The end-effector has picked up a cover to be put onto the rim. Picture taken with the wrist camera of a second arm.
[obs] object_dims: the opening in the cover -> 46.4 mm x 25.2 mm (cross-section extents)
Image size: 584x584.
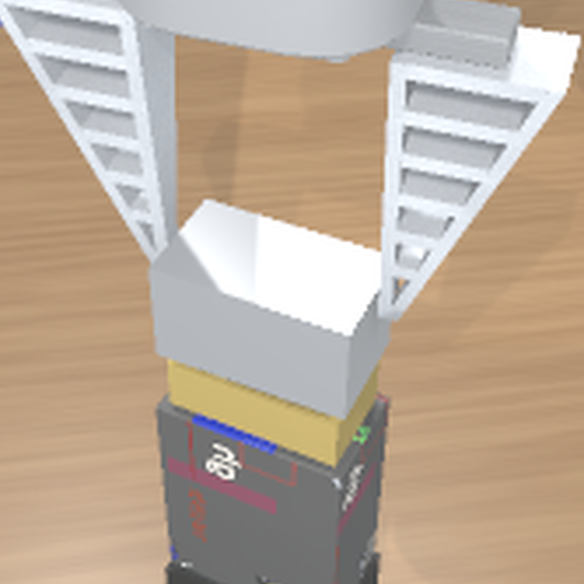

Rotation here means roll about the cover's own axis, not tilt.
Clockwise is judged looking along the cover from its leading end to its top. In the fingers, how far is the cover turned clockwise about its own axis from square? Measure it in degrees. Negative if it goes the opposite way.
-7.4
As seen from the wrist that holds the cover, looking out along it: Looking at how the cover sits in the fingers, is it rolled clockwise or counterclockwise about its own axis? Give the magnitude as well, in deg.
clockwise, 7.4 degrees
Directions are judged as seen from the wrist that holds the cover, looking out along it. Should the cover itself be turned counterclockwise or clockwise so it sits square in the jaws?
counterclockwise
